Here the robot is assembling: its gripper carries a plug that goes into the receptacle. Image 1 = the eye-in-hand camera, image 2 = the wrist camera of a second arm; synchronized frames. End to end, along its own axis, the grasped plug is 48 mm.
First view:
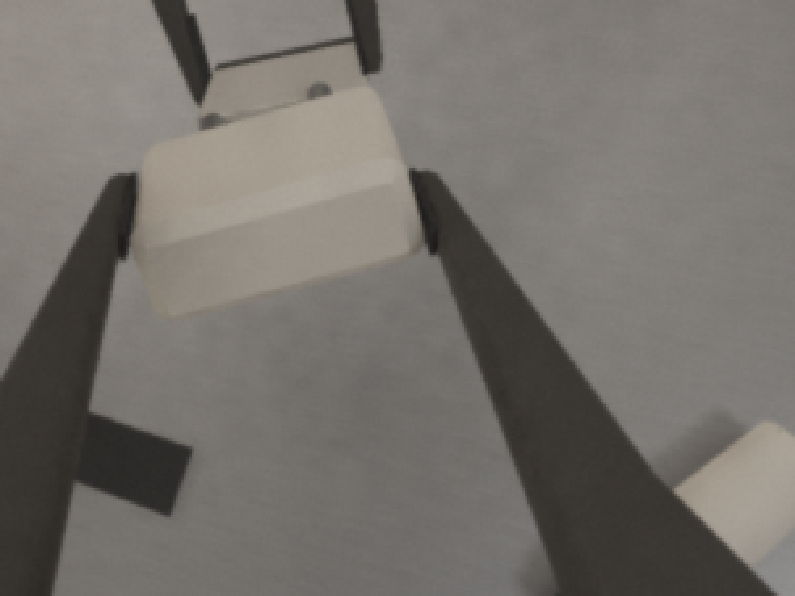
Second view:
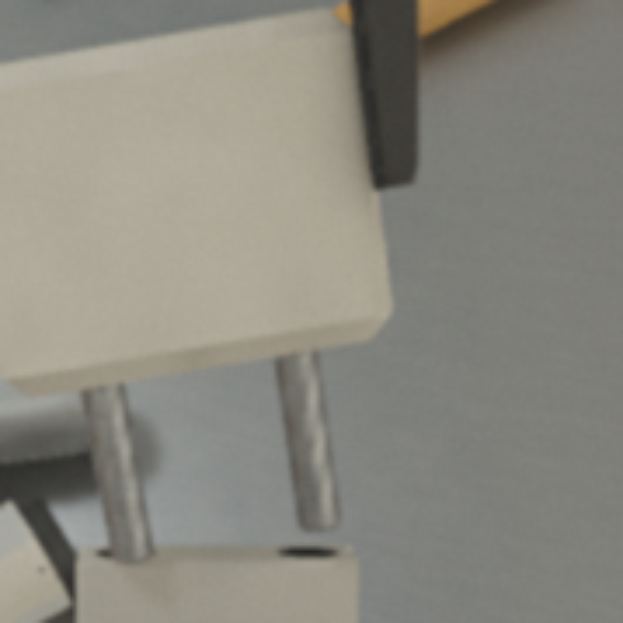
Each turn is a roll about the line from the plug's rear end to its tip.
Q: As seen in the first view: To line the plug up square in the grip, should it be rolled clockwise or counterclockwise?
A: Clockwise
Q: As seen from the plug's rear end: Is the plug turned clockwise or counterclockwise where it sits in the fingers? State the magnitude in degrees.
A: 17° counterclockwise
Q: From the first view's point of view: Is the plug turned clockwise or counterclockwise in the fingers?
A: Counterclockwise
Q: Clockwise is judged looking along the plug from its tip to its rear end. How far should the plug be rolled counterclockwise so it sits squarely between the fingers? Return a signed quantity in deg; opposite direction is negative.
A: +17
